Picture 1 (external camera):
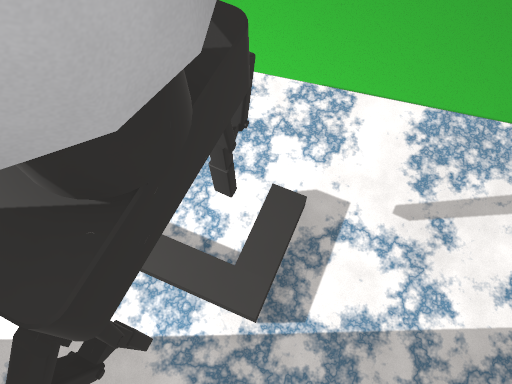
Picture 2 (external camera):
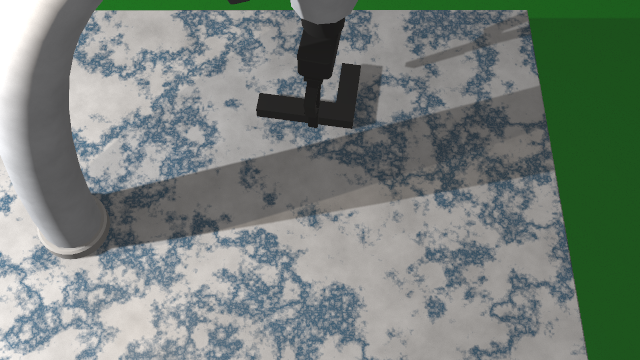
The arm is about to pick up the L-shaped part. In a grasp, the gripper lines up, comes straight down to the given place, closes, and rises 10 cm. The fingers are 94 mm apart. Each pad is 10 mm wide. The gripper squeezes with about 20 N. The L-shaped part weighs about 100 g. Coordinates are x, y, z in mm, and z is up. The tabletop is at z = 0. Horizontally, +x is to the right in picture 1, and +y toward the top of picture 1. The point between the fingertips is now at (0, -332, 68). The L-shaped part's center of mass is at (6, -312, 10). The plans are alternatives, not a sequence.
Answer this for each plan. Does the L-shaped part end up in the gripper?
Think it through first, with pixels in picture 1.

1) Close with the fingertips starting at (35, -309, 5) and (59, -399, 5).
Open fingertips: (248, 250) and (284, 383)
Their height above the table: 5 mm
Way in: a finger hits the L-shaped part at (254, 242).
Answer: No.

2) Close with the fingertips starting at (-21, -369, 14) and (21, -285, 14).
Open fingertips: (164, 334) and (229, 216)
Their height above the table: 14 mm
Way in: clear.
The fingers overlap it by 5 mm from their tips.
Width at the pads: 28 mm
Once gripped, the pads press on it head-on.
Weight: about 100 g
Center of mass: (208, 253), 16 mm horizontally from the middle of where it's gripped
The pads can hold that.
Answer: Yes.

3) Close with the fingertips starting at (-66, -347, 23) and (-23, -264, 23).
Open fingertips: (97, 298) and (170, 185)
Their height above the table: 23 mm
Way in: clear.
Between the pads: nothing. They close 4 mm short of it.
Answer: No.

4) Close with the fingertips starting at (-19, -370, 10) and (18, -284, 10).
Open fingertips: (168, 336) and (225, 216)
Their height above the table: 10 mm
Way in: clear.
The fingers overlap it by 9 mm from their tips.
Width at the pads: 27 mm
Once gripped, the pads press on it head-on.
Weight: about 100 g
Center of mass: (208, 253), 16 mm horizontally from the middle of where it's gripped
The pads can hold that.
Answer: Yes.

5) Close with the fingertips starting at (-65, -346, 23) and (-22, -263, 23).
Open fingertips: (98, 297) and (171, 184)
Their height above the table: 23 mm
Way in: clear.
Between the pads: nothing. They close 4 mm short of it.
Answer: No.
